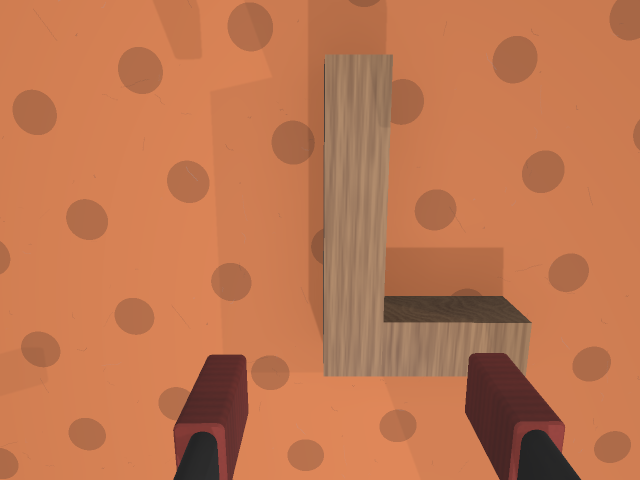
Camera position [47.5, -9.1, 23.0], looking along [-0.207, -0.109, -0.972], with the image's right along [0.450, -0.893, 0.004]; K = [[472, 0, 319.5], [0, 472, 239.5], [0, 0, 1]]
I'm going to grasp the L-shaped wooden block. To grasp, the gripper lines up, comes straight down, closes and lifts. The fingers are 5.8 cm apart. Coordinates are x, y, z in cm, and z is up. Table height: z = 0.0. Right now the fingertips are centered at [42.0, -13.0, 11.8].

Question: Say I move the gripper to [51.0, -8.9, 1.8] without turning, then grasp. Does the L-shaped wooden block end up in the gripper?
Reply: Yes.
